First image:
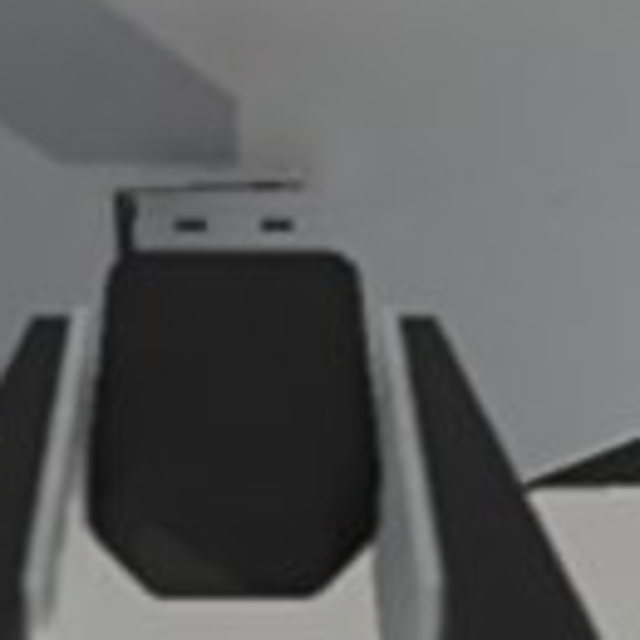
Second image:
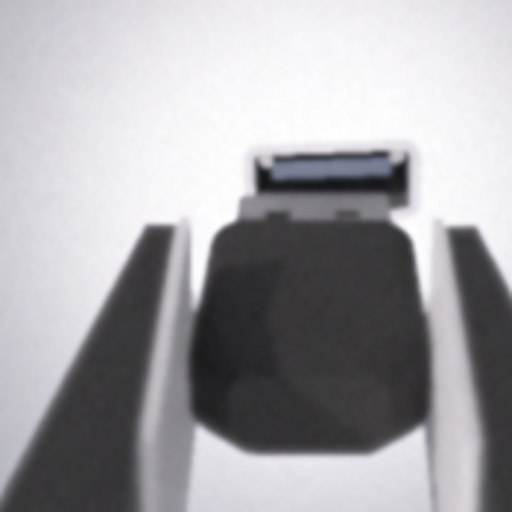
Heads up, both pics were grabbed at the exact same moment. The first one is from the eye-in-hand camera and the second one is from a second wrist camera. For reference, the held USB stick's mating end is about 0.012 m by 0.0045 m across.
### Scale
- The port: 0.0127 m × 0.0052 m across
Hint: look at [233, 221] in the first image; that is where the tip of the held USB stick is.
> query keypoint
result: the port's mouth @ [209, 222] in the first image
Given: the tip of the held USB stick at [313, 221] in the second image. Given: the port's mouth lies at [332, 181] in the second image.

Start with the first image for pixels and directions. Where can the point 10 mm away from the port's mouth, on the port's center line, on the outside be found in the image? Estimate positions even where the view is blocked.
[208, 279]
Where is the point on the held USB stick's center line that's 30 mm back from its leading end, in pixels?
[234, 458]
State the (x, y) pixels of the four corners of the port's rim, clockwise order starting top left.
[111, 188], [304, 181], [306, 255], [116, 262]
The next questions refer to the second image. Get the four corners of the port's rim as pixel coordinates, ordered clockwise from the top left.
[252, 154], [410, 148], [411, 209], [255, 215]
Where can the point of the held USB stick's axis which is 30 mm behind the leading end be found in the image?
[310, 358]
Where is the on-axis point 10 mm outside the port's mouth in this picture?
[333, 225]
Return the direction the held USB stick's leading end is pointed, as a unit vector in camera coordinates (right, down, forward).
[0.01, -0.33, 0.94]
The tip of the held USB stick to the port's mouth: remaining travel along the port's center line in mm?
4.4 mm
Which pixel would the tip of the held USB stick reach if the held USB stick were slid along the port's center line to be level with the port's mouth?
[313, 202]
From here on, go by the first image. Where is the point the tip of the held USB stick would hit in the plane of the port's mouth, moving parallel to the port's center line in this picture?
[233, 197]
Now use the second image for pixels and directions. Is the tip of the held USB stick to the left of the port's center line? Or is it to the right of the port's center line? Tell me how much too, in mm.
left, 1.6 mm
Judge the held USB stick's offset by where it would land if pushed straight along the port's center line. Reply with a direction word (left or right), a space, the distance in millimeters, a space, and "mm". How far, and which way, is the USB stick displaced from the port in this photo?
left 1.6 mm
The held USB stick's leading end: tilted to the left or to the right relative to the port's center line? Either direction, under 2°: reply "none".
none
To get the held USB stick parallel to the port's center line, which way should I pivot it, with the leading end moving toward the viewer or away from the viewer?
toward
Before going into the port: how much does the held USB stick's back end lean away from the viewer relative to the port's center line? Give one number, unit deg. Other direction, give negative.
-4
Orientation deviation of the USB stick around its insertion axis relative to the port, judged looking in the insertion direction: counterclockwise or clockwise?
clockwise
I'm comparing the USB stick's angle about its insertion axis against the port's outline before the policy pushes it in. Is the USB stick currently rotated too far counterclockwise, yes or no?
No.
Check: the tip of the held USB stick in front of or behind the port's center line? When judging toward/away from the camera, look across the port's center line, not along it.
behind
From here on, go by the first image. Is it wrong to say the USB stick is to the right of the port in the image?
No
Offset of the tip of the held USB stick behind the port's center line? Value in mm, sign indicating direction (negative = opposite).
-1.8
